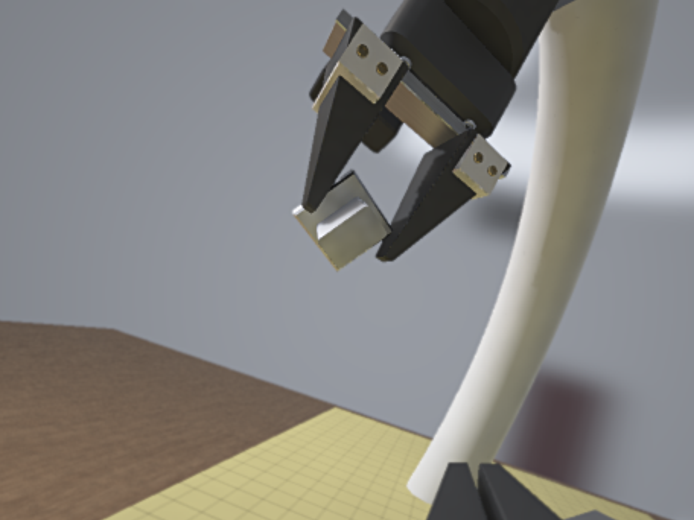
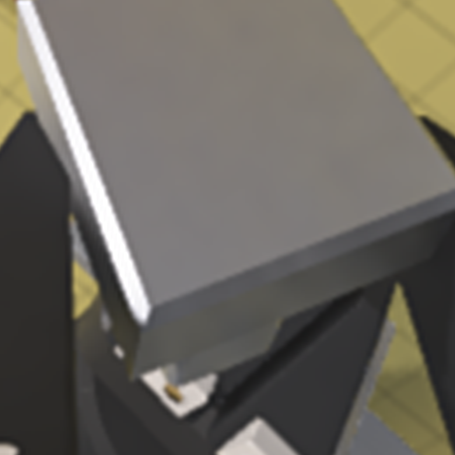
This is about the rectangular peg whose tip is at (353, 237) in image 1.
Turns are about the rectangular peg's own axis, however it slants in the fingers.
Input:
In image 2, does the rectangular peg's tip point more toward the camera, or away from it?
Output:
away
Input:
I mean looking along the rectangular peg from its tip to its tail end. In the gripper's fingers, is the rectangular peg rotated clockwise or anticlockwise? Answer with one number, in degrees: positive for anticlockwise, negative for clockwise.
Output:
-20
